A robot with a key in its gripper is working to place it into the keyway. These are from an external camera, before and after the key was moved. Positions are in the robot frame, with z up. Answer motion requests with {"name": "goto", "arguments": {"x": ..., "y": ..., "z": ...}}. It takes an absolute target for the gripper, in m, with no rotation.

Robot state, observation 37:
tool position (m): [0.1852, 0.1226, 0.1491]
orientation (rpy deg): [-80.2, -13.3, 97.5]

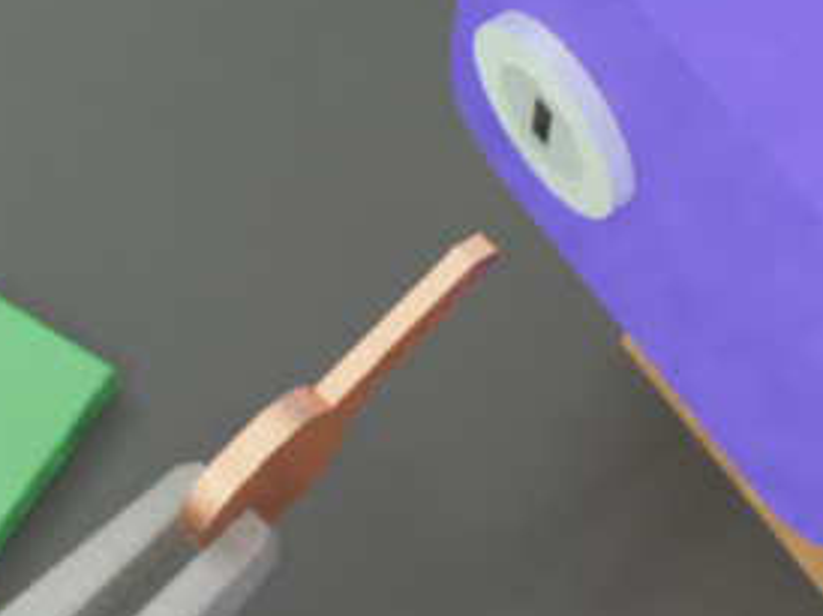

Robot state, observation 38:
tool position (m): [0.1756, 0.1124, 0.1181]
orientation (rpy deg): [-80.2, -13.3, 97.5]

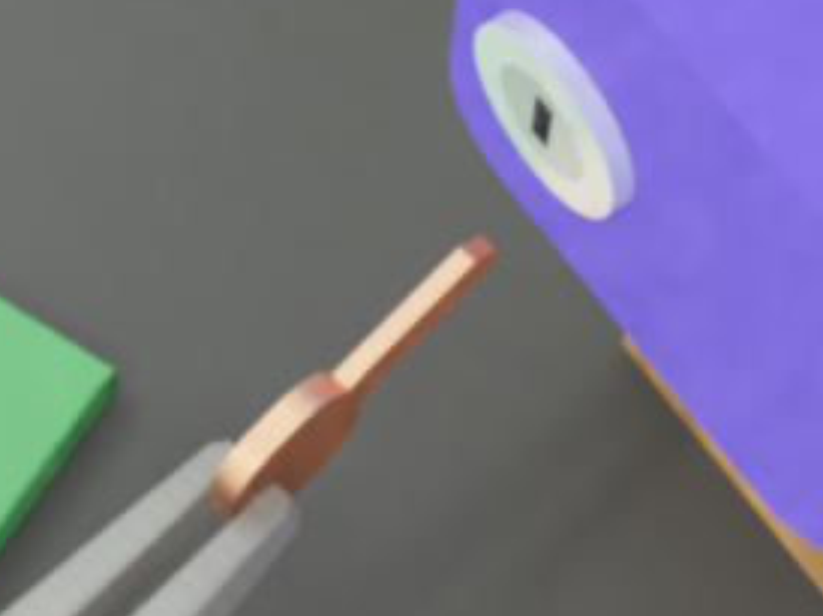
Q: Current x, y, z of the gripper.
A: [0.1756, 0.1124, 0.1181]
